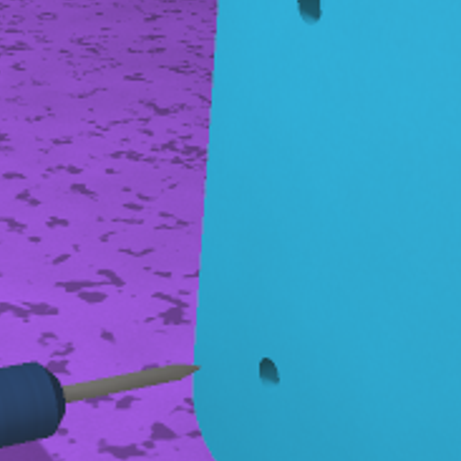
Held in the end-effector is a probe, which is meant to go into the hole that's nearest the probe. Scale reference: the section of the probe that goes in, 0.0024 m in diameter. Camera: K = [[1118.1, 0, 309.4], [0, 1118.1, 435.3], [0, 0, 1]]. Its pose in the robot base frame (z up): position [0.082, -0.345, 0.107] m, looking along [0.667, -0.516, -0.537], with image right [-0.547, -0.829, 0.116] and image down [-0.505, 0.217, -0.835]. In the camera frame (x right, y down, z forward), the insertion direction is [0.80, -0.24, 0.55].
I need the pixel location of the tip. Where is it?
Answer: [200, 367]
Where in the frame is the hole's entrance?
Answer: [268, 374]
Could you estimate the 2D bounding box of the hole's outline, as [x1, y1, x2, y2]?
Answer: [258, 357, 279, 392]
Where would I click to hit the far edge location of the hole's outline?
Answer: [259, 377]
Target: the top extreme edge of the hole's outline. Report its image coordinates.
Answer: [264, 357]
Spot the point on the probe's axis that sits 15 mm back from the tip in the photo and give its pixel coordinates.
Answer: [106, 386]
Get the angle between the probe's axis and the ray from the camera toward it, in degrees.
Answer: 62
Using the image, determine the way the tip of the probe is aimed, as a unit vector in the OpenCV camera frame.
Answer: [0.81, -0.21, 0.54]
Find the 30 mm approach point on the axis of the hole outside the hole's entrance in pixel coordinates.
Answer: [84, 422]
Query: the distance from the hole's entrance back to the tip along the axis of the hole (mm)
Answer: 9
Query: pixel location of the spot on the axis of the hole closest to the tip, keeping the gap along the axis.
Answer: [215, 388]
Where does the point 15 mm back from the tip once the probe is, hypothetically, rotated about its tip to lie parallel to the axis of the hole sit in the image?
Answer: [107, 389]
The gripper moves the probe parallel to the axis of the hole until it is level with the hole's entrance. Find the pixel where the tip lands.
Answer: [253, 354]
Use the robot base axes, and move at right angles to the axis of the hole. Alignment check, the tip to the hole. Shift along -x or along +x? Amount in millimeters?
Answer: 4 mm -x
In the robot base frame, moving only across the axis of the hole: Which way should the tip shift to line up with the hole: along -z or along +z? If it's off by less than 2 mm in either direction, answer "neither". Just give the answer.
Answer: neither
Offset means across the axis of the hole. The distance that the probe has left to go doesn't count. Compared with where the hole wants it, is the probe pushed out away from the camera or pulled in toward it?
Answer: Pushed out
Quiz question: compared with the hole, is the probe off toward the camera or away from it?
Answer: Away from it
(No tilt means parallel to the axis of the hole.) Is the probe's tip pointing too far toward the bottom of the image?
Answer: Yes
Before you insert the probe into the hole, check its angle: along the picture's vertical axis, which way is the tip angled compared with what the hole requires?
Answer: Down
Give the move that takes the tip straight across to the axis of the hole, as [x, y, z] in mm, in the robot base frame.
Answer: [-4.4, -0.2, -1.2]
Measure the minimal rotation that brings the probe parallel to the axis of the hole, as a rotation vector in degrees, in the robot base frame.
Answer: [-1, 0, 2]
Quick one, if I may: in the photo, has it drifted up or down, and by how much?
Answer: Up, 4 mm
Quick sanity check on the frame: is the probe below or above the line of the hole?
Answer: Above
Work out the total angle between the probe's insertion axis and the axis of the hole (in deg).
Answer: 2
